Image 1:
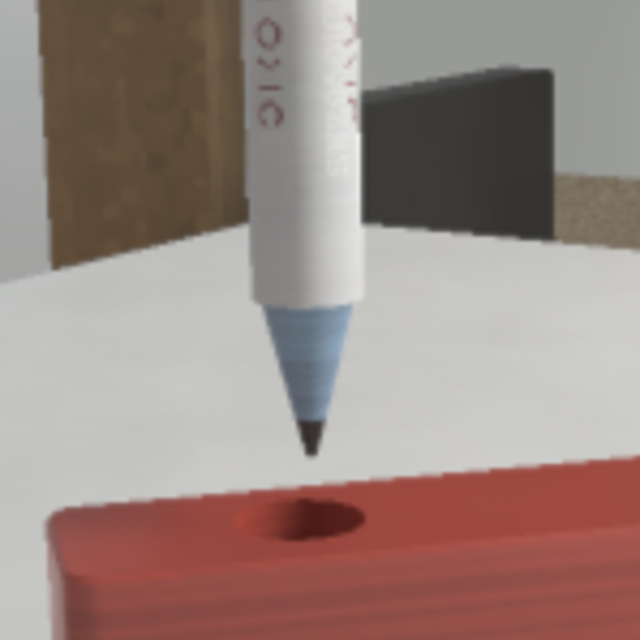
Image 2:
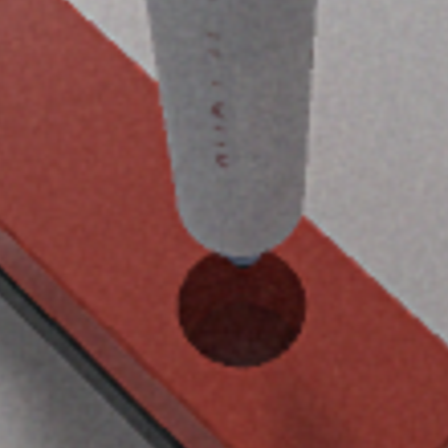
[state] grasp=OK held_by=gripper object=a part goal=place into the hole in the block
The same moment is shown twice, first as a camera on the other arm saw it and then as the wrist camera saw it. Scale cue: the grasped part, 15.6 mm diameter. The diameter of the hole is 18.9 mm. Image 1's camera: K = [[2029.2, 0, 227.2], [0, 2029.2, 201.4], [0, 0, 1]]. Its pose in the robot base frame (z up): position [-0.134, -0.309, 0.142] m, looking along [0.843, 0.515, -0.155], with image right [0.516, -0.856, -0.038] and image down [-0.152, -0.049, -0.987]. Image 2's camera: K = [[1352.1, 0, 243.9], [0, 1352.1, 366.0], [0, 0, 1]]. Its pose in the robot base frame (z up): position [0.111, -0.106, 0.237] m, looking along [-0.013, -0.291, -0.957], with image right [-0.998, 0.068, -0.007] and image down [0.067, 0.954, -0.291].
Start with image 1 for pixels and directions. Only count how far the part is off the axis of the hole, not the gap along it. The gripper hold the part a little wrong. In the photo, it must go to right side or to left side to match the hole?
Left side
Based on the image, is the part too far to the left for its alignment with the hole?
No
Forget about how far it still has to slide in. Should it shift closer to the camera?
No
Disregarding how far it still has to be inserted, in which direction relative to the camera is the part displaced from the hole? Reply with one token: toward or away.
toward
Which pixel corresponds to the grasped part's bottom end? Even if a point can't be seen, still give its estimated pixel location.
(311, 455)
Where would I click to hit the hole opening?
(299, 519)
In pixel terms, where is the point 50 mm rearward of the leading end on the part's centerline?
(302, 102)
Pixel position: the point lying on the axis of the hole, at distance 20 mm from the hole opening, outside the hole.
(295, 382)
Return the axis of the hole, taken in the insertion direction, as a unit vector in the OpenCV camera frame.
[0.04, 0.99, 0.16]
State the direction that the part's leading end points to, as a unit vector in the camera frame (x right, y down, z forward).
[0.03, 0.99, 0.15]
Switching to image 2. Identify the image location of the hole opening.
(241, 305)
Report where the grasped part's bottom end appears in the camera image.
(243, 264)
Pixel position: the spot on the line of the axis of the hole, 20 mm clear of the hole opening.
(240, 254)
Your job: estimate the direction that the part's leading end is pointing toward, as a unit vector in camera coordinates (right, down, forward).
[0.02, 0.29, 0.96]
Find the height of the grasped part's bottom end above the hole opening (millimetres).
10 mm
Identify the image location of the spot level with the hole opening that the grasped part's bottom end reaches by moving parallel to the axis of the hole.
(244, 288)
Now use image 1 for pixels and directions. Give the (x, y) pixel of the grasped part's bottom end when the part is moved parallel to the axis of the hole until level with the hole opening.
(313, 522)
